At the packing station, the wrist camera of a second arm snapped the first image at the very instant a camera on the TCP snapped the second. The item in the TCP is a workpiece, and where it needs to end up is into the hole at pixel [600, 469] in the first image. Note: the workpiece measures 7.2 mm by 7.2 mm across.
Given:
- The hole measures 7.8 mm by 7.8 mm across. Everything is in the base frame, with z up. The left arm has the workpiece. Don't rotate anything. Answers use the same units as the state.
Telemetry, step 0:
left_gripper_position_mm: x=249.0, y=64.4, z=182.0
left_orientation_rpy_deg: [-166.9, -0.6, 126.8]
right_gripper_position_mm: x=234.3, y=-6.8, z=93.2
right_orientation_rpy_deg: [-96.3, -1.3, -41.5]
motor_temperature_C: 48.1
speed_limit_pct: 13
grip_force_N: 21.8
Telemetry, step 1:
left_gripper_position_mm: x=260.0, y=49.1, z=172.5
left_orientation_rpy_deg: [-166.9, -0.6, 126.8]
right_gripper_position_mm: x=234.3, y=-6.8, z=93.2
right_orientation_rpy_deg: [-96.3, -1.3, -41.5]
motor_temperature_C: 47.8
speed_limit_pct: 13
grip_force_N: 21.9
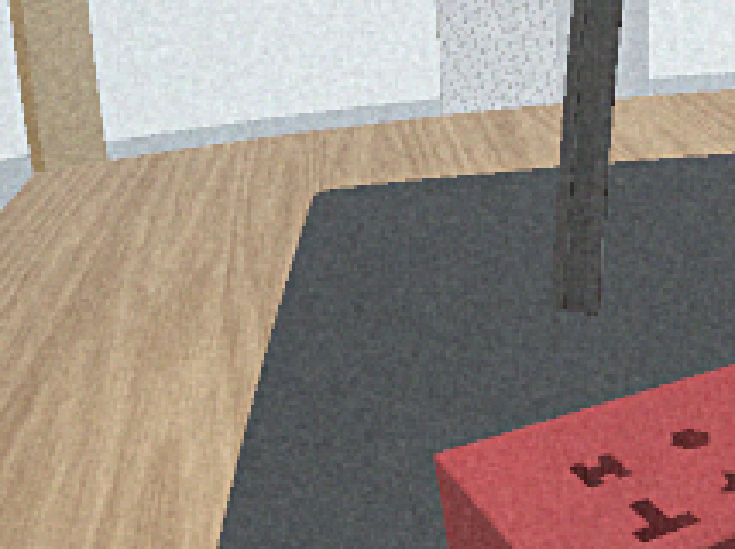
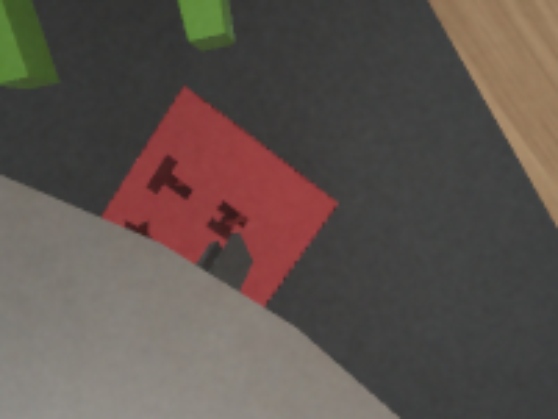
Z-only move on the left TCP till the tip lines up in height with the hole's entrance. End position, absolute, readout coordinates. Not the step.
x=260.0, y=49.1, z=147.8
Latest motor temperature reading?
47.8 C
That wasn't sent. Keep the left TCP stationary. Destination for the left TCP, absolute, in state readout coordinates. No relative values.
x=260.0, y=49.1, z=172.5
